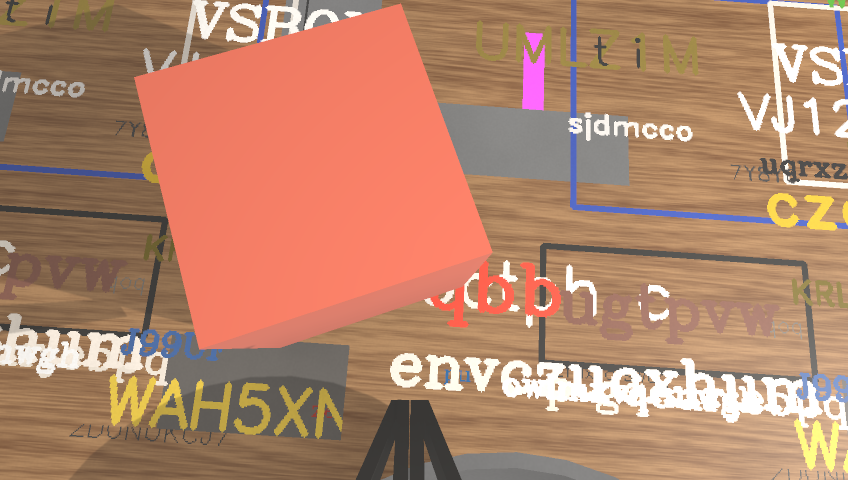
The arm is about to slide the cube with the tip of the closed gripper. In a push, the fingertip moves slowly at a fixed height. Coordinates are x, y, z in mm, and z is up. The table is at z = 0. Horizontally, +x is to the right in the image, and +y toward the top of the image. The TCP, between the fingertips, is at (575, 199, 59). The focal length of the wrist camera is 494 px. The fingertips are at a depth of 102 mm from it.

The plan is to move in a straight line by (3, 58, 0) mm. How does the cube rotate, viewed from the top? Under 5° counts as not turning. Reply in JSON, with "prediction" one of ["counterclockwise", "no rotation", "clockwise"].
{"prediction": "counterclockwise"}
